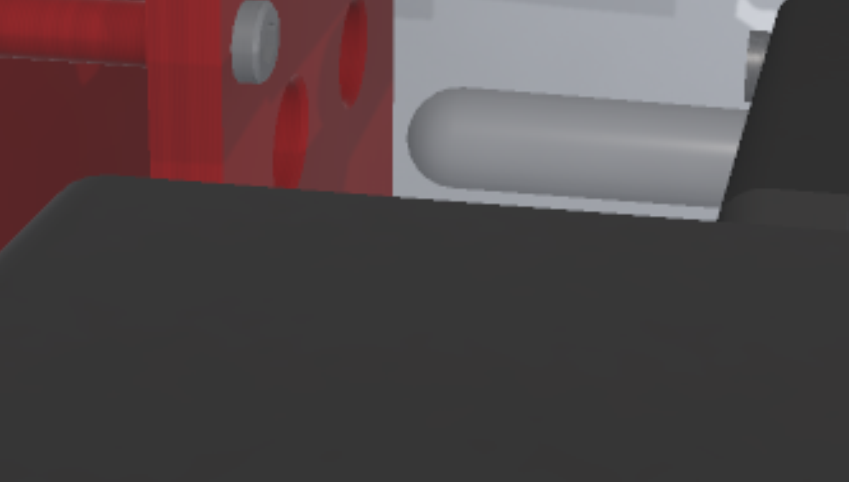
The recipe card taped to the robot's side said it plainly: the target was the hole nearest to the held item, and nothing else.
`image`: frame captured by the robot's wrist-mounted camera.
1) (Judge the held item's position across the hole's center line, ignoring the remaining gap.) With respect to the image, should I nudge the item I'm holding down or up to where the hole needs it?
down
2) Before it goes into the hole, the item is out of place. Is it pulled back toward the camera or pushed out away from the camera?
Pushed out
